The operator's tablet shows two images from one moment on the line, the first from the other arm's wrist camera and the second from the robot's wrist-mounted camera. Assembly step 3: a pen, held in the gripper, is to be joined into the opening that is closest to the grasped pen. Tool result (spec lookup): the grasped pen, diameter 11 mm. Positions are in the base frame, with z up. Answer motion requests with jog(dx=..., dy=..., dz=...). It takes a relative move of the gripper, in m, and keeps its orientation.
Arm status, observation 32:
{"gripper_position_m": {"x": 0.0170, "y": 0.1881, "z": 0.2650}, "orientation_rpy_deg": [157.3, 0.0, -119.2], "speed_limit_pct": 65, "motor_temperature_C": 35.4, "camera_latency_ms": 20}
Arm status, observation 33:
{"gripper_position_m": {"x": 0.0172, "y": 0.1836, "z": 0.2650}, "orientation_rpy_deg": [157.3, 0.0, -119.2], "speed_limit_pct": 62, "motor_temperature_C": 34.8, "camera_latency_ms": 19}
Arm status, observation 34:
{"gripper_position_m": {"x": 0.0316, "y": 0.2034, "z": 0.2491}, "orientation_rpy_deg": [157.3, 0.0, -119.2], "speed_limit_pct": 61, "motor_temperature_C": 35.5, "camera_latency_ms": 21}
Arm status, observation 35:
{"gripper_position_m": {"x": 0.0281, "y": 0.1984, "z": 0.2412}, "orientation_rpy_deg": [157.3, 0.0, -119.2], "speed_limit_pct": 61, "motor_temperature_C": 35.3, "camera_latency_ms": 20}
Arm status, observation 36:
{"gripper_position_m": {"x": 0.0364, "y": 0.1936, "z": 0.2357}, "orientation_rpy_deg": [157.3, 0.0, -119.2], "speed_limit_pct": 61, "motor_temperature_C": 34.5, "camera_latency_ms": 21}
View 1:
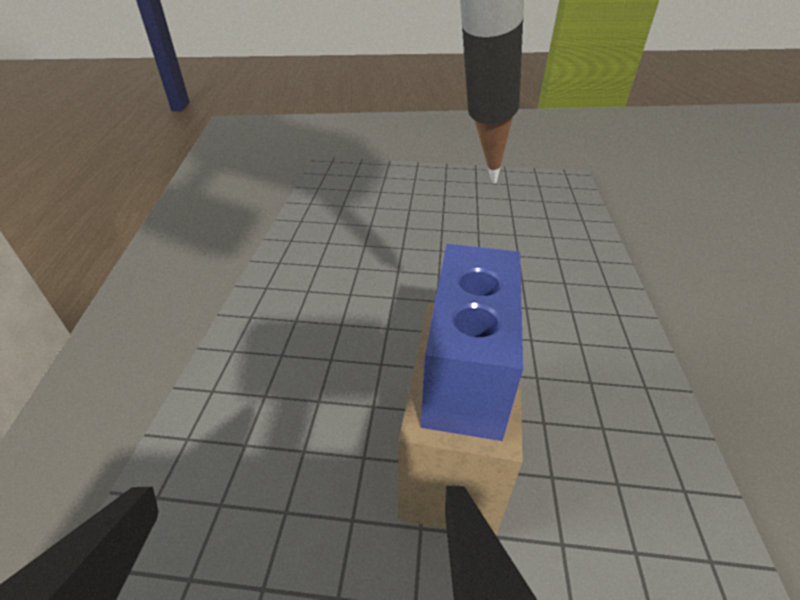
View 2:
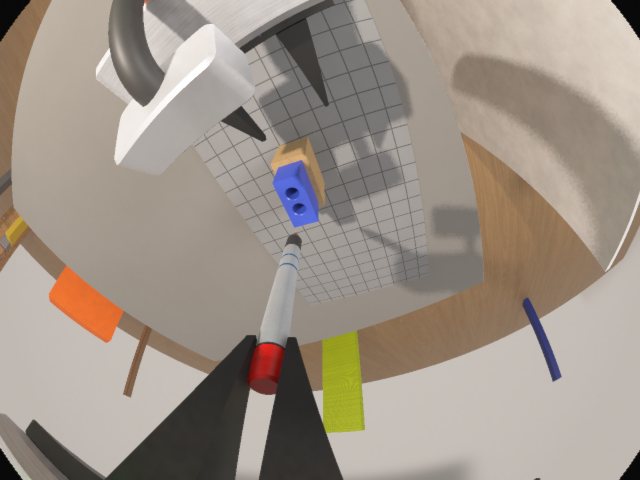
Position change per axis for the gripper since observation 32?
{"x": 0.0194, "y": 0.0055, "z": -0.0293}
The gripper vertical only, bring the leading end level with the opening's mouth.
jog(dx=0.0000, dy=0.0000, dz=-0.0340)
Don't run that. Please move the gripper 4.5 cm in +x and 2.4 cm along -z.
jog(dx=0.0450, dy=0.0000, dz=-0.0240)
